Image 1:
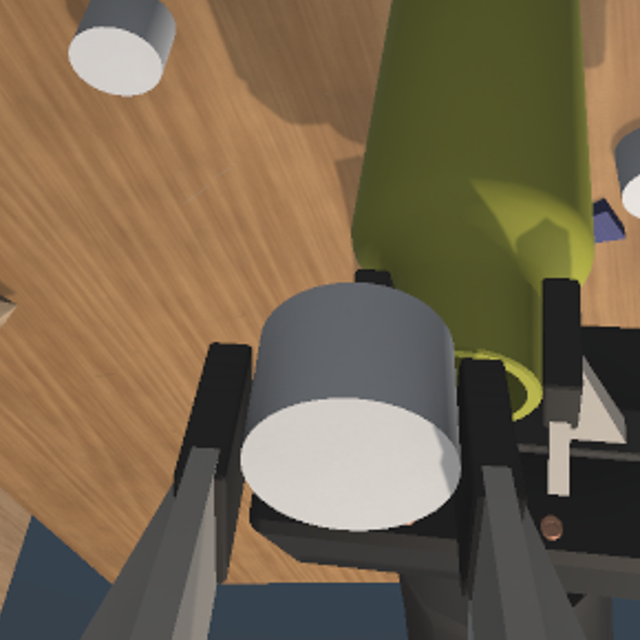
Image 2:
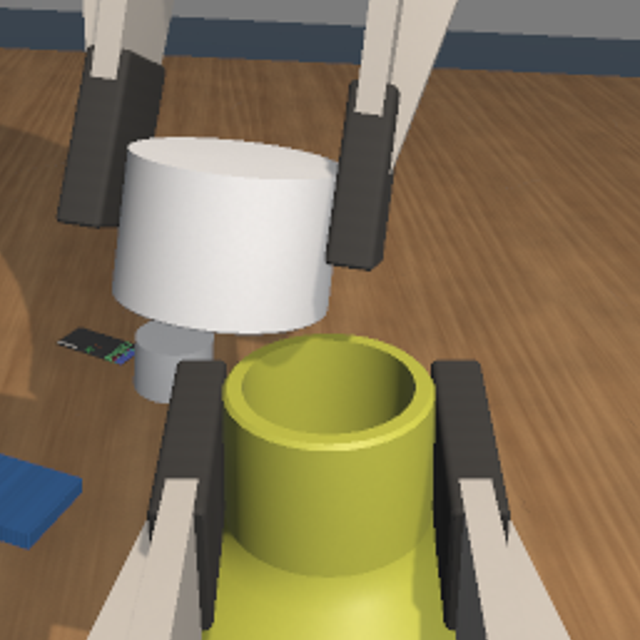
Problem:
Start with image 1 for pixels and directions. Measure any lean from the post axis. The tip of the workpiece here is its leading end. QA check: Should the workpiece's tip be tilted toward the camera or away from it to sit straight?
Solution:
The tip should be tilted 10.5° toward the camera.

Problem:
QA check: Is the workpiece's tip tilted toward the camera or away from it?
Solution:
The tip is tilted 10.5° away from the camera.

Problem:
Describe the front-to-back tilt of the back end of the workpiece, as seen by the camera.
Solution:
Leaning toward the camera

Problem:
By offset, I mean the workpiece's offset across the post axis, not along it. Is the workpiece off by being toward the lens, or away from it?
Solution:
Toward the lens, 16.3 mm.

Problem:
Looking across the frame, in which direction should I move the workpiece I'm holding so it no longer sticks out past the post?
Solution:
To the right.

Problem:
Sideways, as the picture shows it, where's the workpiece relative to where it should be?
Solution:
Too far left

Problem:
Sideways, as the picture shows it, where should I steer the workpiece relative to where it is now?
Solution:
Further right

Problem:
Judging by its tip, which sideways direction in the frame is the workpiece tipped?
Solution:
Left
